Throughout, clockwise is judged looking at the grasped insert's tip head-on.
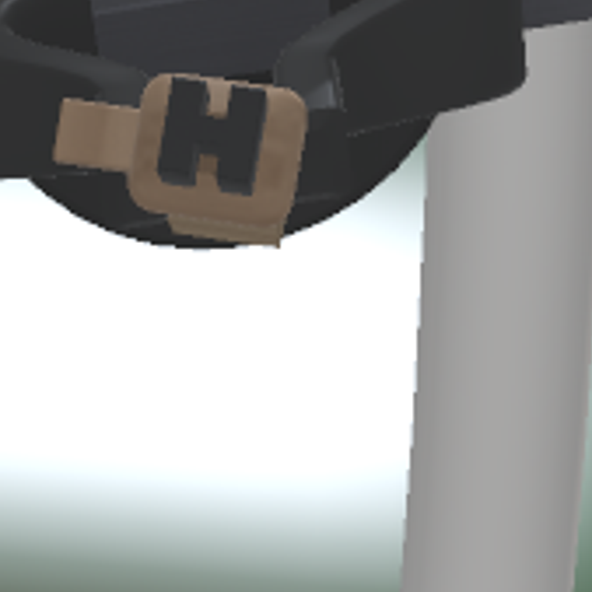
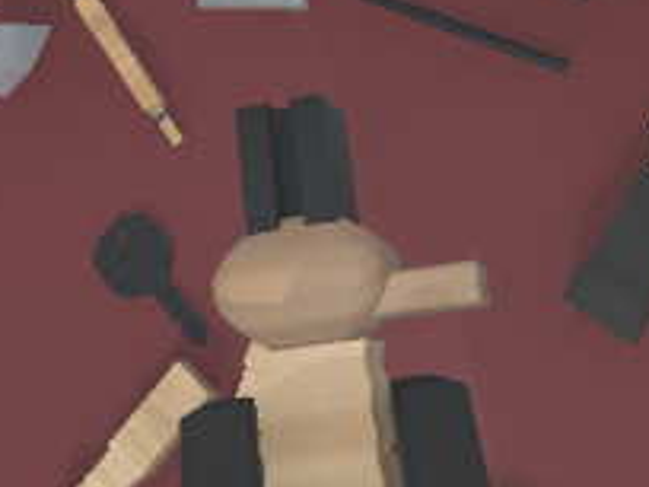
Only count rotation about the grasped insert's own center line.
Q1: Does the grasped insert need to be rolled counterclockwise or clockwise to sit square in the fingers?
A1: Counterclockwise
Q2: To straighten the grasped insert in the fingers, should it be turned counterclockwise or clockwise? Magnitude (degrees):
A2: 17° counterclockwise
